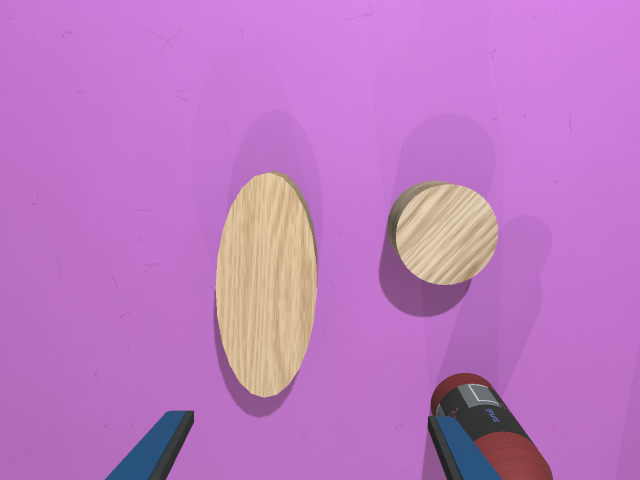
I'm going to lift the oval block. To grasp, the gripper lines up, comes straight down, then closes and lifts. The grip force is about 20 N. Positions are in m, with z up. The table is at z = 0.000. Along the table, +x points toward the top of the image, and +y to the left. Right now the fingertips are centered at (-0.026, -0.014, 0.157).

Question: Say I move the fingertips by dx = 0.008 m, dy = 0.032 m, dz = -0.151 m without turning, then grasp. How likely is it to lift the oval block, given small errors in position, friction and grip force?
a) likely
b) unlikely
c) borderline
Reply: a

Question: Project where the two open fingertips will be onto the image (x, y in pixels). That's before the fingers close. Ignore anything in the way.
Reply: (206, 270) and (322, 273)

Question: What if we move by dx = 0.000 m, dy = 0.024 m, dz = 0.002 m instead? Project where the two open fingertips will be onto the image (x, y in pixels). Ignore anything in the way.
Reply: (113, 416) and (348, 422)

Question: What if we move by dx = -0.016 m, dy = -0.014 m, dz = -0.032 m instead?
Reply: (255, 411) and (444, 415)

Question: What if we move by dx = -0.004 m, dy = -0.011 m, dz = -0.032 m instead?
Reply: (248, 380) and (439, 384)

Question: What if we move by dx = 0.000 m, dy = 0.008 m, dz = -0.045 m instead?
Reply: (205, 354) and (384, 358)
